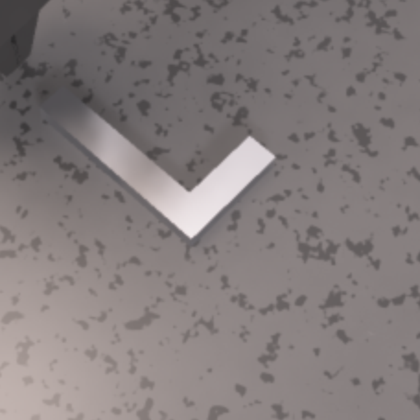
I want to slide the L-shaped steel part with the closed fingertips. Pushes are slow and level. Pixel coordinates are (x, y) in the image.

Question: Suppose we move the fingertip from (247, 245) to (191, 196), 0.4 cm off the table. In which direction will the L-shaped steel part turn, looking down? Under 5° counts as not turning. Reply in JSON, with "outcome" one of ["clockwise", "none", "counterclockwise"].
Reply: {"outcome": "none"}
